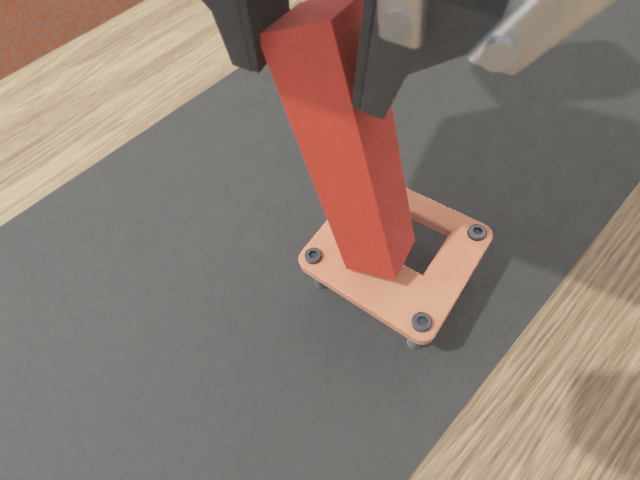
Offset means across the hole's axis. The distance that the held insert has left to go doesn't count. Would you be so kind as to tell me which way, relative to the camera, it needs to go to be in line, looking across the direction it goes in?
Away from the camera
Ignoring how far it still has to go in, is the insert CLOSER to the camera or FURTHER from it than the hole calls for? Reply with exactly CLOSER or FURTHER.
CLOSER
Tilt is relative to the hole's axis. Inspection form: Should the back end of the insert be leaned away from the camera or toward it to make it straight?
The back end should be leaned 12.9° toward the camera.
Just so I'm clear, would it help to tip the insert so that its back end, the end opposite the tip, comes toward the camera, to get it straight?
Yes
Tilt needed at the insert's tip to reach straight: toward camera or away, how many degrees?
Away, 12.9°
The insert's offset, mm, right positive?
-10 mm
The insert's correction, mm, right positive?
10 mm
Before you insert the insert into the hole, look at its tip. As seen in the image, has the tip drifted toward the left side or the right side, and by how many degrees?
The right side, 13.3 degrees
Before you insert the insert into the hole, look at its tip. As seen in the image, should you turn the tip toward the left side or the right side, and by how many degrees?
The left side, 13.3 degrees
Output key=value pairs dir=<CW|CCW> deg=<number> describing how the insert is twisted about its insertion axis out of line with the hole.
dir=CCW deg=10.3
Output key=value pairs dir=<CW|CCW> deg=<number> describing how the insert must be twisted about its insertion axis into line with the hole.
dir=CW deg=10.3
